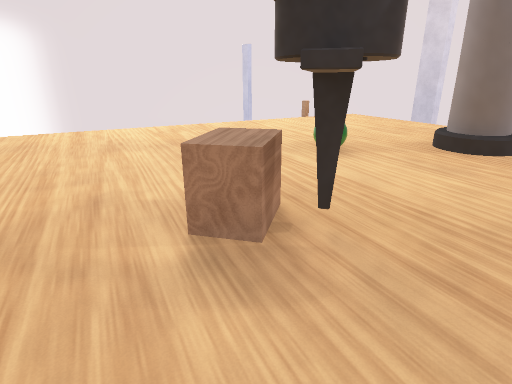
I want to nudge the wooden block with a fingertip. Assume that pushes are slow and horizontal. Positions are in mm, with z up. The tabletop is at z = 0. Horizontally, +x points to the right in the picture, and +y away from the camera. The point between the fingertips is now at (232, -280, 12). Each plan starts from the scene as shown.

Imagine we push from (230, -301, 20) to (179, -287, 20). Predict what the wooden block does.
It slides, and turns clockwise by about 30° (seen from above).

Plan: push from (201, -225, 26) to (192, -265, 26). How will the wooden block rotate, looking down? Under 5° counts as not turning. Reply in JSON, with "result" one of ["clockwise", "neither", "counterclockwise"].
{"result": "clockwise"}

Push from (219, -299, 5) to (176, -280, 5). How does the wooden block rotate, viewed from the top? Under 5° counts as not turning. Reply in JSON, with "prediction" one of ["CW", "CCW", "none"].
{"prediction": "CW"}

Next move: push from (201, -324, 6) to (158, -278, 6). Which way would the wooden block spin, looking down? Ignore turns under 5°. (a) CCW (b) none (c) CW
c

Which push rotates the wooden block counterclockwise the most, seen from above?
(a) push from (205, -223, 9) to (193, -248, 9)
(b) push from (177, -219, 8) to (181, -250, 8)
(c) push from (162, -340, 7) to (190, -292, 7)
(c)

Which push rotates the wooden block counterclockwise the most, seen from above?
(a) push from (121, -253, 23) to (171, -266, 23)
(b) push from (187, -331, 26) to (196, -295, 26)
(b)

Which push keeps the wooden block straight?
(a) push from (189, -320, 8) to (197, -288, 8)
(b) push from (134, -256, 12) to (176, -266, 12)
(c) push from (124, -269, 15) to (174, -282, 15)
(b)

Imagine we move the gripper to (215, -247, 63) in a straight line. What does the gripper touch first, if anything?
Nothing
